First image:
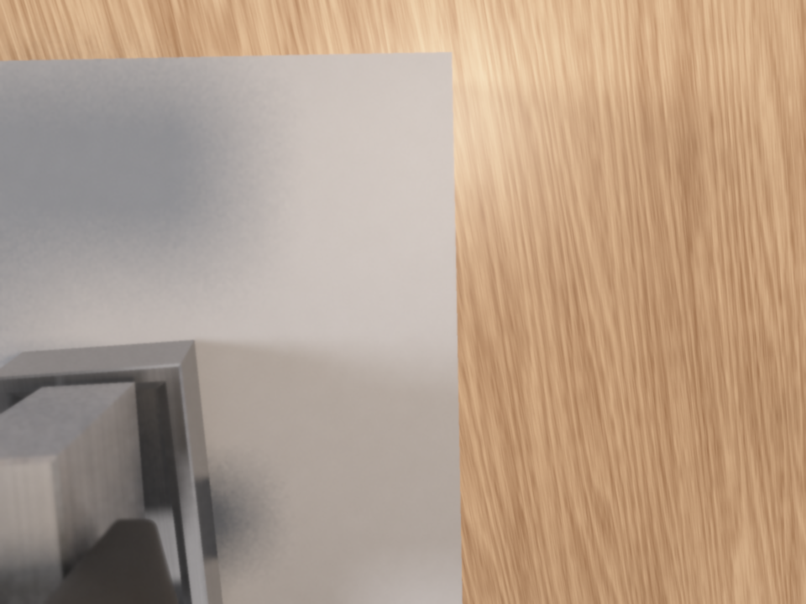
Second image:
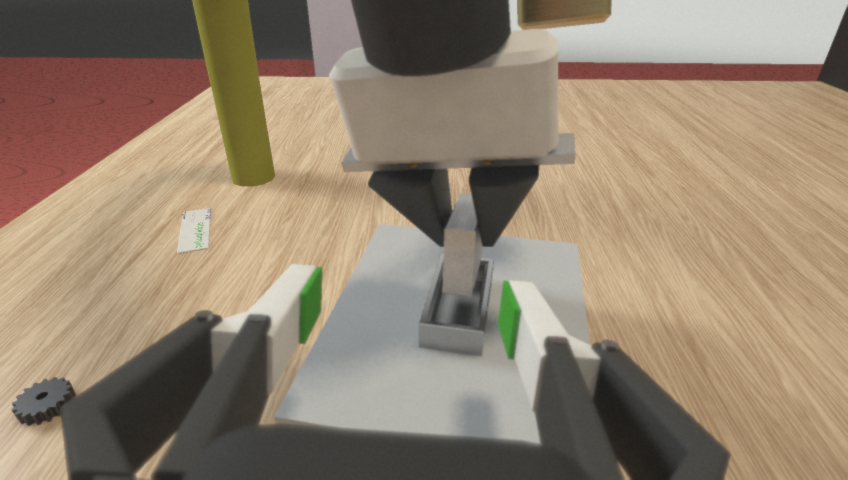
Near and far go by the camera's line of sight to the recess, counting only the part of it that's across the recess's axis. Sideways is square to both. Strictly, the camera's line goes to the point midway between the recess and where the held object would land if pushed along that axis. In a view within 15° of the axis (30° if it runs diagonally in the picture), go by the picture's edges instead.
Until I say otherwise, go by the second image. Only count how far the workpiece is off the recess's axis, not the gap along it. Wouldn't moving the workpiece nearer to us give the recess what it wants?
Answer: Yes
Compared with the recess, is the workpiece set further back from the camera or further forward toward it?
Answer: Further back
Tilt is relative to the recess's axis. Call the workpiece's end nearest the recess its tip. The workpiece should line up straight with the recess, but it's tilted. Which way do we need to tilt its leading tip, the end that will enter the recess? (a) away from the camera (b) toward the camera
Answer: a
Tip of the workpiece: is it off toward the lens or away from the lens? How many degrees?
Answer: Toward the lens, 5°
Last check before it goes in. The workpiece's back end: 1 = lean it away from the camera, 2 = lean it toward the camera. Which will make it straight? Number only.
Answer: 2
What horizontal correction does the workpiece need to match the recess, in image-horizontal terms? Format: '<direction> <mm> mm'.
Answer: left 1.7 mm
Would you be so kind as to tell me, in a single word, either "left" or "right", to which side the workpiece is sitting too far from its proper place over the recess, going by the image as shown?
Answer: right
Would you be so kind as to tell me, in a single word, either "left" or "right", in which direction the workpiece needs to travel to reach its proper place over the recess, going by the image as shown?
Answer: left
